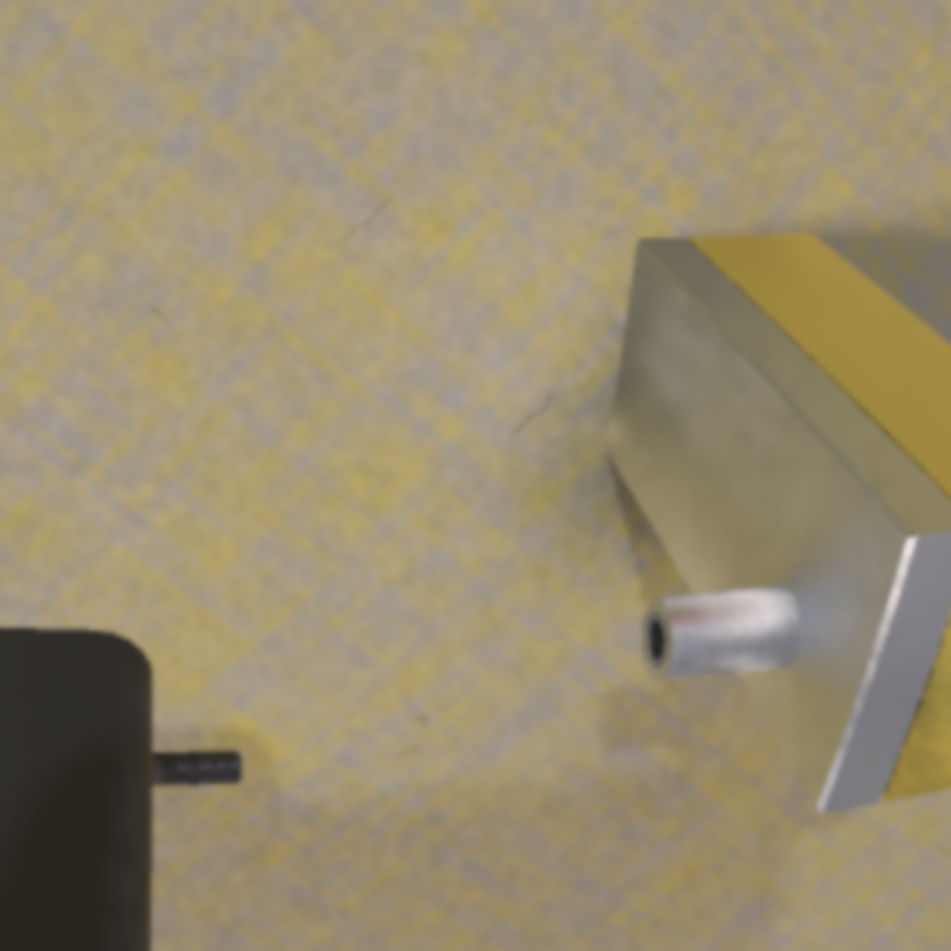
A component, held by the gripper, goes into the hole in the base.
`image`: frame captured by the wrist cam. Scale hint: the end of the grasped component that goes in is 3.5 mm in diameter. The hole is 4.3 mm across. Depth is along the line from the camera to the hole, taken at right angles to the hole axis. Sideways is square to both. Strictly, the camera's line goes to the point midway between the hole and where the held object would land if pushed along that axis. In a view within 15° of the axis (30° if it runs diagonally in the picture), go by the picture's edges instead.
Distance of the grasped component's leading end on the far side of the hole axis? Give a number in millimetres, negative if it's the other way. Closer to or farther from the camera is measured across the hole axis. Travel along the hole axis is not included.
-1.1
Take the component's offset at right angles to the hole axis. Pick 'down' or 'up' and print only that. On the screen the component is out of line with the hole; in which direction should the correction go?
up
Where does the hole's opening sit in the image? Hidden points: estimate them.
(656, 639)
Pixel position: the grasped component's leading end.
(242, 766)
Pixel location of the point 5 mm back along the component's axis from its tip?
(191, 768)
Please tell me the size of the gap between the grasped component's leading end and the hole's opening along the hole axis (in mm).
43.8
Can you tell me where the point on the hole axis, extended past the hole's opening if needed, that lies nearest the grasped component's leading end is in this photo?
(243, 660)
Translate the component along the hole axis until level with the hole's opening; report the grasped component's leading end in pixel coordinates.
(663, 741)
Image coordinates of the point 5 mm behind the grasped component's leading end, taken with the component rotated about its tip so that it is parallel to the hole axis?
(191, 767)
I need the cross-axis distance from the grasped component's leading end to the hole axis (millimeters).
10.9
